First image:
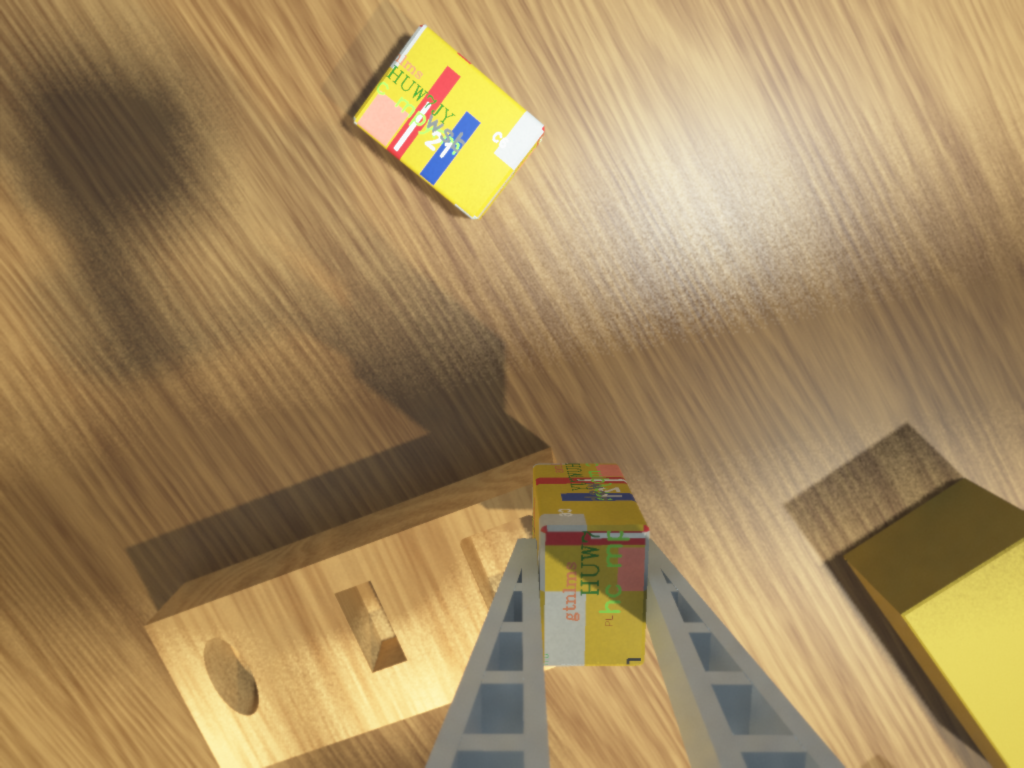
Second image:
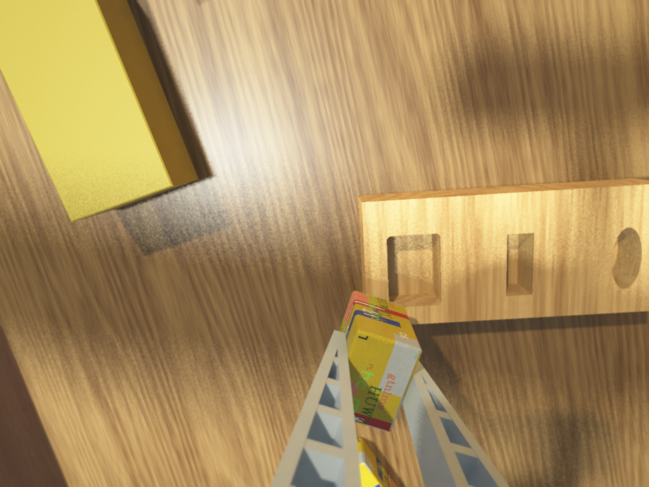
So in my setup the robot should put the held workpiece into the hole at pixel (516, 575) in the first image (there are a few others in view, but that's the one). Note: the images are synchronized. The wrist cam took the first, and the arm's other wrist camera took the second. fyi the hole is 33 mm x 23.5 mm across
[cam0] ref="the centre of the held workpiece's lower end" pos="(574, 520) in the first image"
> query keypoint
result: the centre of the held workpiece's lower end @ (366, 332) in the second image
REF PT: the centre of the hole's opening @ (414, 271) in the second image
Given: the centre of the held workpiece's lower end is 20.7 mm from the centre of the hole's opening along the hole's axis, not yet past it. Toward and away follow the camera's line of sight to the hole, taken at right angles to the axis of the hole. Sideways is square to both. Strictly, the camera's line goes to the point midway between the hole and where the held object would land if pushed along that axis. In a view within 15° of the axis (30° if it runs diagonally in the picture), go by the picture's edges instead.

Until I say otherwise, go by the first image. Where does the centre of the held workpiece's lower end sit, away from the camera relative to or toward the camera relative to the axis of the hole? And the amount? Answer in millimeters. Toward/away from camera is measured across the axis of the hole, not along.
toward, 24.7 mm
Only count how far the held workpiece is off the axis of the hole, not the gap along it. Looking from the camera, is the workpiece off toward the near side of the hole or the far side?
Near side
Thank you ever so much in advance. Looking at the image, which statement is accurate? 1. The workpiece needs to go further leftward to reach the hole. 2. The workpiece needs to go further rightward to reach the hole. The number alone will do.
1
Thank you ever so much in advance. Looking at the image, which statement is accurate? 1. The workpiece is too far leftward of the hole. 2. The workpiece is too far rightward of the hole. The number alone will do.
2
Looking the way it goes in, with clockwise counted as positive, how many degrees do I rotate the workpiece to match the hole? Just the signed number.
-21
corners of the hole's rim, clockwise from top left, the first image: (457, 540), (533, 513), (573, 610), (499, 636)
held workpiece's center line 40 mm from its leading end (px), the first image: (592, 594)
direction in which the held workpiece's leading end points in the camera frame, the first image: [-0.01, -0.20, 0.98]
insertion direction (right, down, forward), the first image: [0.01, -0.21, 0.98]
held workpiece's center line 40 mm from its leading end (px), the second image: (374, 380)
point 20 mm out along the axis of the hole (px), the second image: (423, 284)
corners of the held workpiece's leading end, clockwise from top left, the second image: (354, 292), (401, 306), (378, 370), (332, 356)
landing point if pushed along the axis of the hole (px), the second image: (362, 314)
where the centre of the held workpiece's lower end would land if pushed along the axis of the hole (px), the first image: (569, 492)
